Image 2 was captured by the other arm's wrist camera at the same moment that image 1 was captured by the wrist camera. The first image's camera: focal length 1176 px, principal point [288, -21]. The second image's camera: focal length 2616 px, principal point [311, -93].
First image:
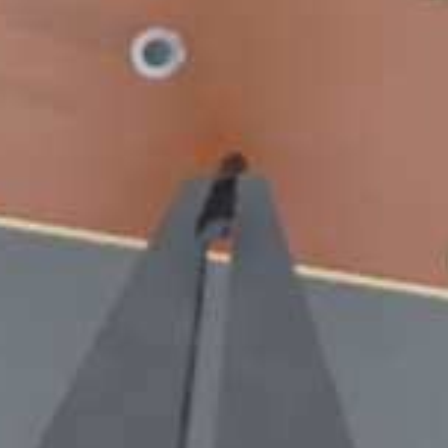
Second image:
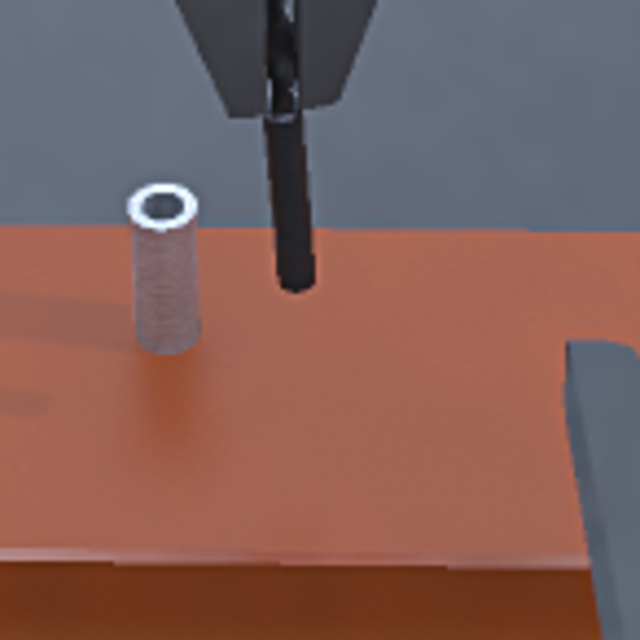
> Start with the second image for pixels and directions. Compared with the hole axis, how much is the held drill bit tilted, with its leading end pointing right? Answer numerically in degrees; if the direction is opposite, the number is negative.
3
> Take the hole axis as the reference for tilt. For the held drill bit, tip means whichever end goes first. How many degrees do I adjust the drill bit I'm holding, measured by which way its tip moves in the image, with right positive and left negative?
-3°
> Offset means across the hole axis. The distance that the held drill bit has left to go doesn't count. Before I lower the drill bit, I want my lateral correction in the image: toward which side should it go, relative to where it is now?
The left.
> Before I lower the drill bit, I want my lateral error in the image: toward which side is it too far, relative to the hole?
The right.
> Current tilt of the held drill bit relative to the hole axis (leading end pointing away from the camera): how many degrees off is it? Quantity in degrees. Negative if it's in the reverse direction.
2
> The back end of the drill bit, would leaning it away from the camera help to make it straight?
Yes
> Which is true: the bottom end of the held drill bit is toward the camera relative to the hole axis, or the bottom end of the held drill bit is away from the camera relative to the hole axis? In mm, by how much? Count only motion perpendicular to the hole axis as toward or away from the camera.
15 mm toward
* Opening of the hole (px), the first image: [156, 53]
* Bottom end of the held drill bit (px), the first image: [234, 165]
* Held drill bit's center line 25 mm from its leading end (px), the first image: [225, 193]
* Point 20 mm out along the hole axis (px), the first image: [148, 55]
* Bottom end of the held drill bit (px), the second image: [297, 281]
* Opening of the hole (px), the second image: [162, 206]
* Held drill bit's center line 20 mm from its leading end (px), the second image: [283, 126]
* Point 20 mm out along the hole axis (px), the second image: [155, 50]
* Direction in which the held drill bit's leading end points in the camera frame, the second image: [0.06, 0.80, 0.60]
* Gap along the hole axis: 3 mm
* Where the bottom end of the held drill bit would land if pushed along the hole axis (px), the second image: [297, 303]
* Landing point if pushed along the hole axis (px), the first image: [234, 163]
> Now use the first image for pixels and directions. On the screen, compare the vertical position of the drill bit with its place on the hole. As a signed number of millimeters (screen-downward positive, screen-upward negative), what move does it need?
-16 mm
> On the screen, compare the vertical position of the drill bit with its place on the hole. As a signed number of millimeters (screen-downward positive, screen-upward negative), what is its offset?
+16 mm
